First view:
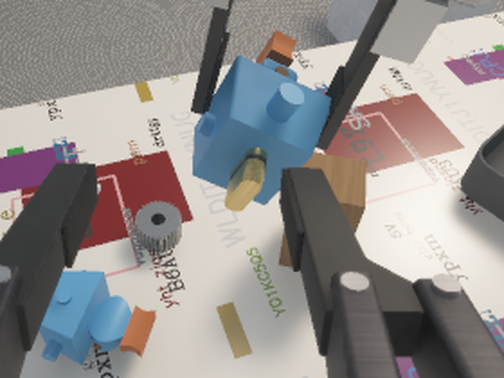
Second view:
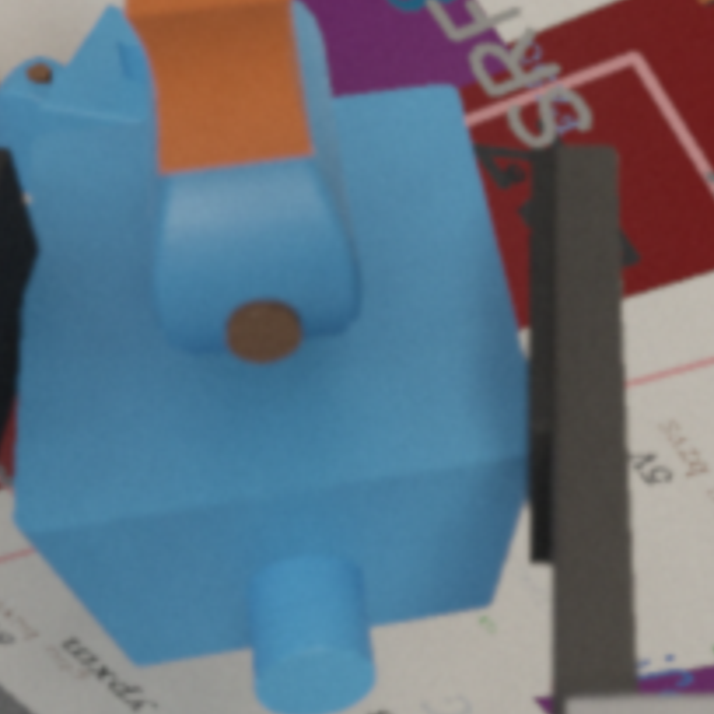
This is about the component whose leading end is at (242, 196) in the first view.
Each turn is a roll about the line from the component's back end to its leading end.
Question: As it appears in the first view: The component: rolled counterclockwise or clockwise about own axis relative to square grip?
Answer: clockwise

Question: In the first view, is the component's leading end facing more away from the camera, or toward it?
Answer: toward
